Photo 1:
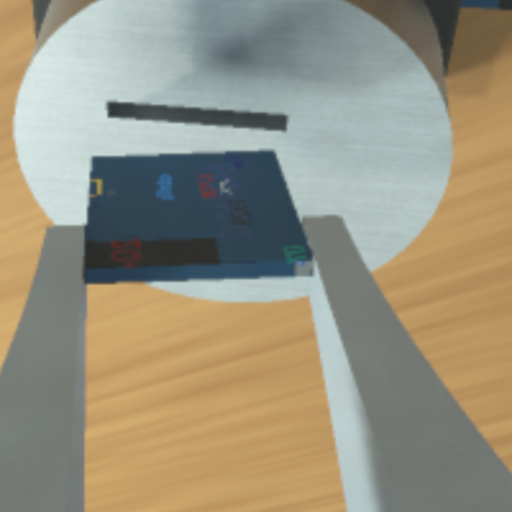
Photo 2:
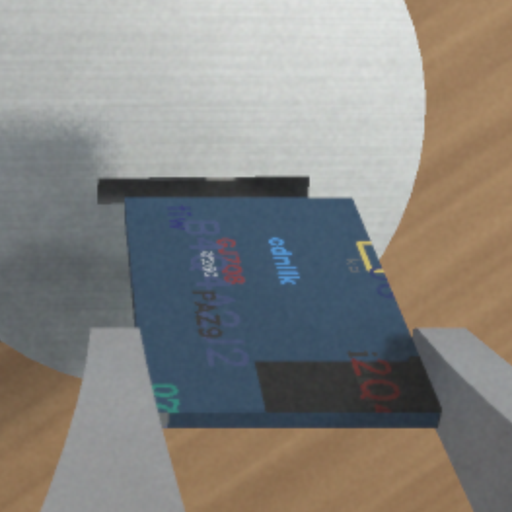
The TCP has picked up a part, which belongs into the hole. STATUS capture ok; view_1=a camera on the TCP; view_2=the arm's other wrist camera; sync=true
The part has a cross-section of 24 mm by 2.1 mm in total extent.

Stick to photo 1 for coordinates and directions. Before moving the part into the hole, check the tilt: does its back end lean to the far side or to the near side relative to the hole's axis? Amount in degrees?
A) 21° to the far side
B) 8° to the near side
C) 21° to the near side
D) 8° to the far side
C

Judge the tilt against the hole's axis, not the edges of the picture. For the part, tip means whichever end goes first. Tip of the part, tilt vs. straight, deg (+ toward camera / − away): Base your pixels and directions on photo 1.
-21°

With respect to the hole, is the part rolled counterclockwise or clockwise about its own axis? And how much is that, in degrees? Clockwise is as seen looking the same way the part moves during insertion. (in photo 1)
counterclockwise, 3°

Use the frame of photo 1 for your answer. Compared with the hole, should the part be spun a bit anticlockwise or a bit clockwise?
clockwise
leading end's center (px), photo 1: (182, 160)
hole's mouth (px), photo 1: (196, 116)
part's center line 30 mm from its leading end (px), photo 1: (197, 263)
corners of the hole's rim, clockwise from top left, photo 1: (106, 100), (288, 114), (286, 131), (107, 117)
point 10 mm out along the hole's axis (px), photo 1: (189, 164)
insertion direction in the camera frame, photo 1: [0.15, -0.63, 0.76]
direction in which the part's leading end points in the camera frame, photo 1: [0.01, -0.32, 0.95]
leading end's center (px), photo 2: (237, 205)
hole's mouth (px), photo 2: (204, 189)
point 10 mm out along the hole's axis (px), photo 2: (232, 209)
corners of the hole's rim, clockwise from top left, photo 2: (98, 178), (309, 176), (308, 201), (97, 204)
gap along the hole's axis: 9.0 mm
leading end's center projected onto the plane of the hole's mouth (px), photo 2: (212, 188)
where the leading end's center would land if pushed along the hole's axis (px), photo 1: (189, 116)

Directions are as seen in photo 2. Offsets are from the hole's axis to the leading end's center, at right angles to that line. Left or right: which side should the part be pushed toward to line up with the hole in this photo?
left

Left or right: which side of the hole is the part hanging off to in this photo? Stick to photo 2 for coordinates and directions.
right

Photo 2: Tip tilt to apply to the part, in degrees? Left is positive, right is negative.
+8°

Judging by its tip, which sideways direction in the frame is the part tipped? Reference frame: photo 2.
Right
